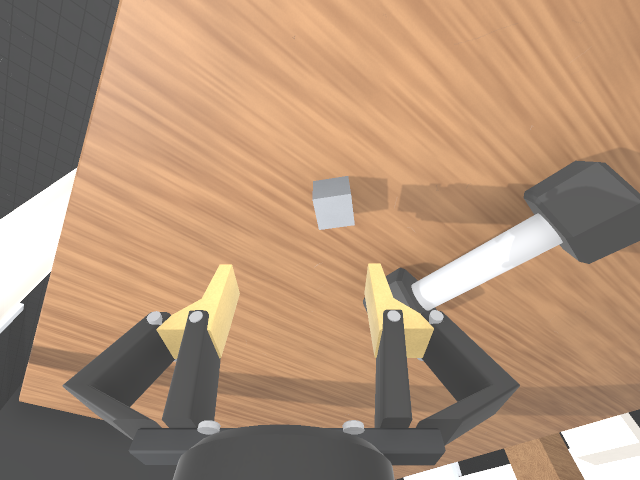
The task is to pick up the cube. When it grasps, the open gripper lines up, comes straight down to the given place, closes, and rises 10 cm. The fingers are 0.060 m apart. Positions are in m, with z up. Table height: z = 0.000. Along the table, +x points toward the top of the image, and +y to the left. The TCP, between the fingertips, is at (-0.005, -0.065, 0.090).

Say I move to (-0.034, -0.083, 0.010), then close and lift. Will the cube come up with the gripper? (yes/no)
no

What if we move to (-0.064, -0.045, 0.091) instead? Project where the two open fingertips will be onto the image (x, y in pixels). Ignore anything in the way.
(219, 350) and (322, 350)

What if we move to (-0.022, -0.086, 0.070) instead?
(286, 274) and (396, 273)
